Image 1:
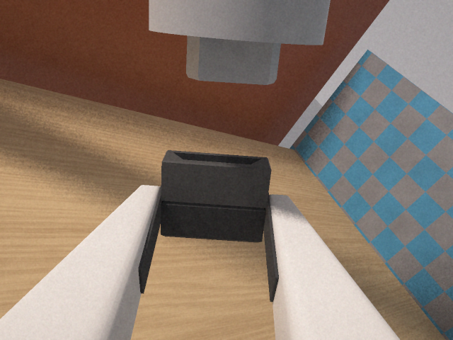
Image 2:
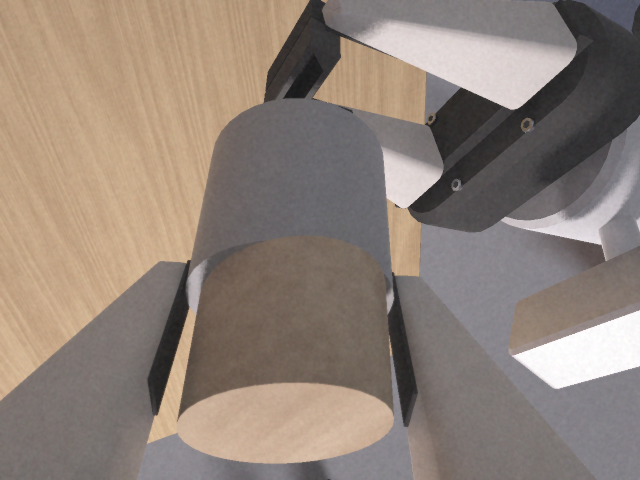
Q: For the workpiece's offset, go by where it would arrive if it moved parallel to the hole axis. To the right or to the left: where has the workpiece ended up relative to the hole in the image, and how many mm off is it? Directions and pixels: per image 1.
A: To the right, 2 mm

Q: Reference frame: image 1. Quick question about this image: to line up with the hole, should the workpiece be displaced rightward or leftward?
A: It should be displaced leftward.

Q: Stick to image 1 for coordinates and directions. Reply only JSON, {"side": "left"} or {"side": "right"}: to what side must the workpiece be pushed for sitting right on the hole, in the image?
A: {"side": "left"}
